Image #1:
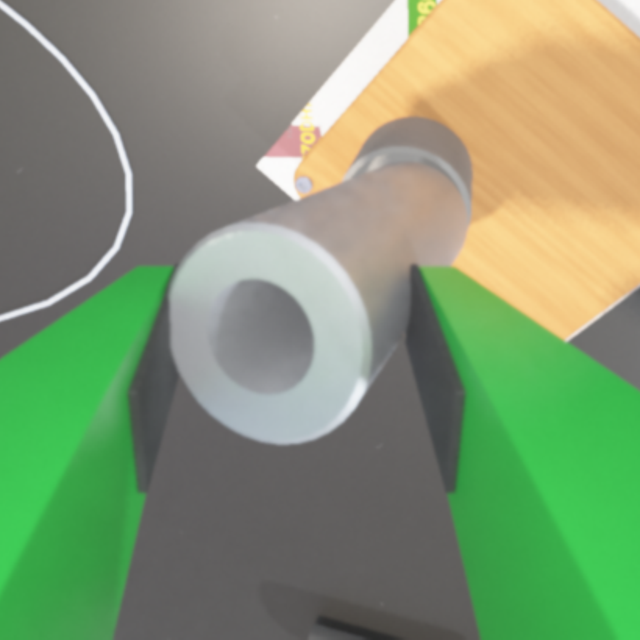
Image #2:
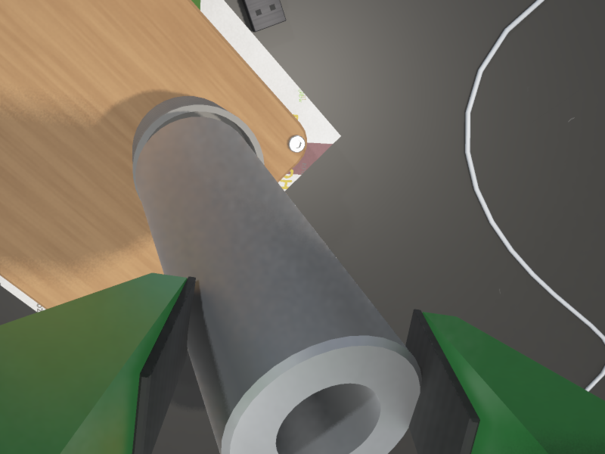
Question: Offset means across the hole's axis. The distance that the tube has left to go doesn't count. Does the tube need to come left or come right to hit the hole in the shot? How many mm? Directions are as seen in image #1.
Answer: Left, 1.8 mm

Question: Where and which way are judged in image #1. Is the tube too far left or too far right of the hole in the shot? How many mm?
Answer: Right, 1.8 mm

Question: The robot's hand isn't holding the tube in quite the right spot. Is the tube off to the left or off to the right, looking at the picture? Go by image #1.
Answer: It's off to the right.

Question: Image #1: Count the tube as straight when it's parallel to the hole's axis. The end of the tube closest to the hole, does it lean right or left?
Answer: It leans right.

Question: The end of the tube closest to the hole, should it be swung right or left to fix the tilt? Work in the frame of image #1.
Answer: It should be swung left.

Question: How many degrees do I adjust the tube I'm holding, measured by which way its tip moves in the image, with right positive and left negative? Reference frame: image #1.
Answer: -10°

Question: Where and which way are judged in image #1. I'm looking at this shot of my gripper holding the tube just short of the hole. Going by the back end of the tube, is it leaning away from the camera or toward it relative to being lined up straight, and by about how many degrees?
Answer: Toward the camera, 10°

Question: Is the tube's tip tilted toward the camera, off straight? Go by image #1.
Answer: No.
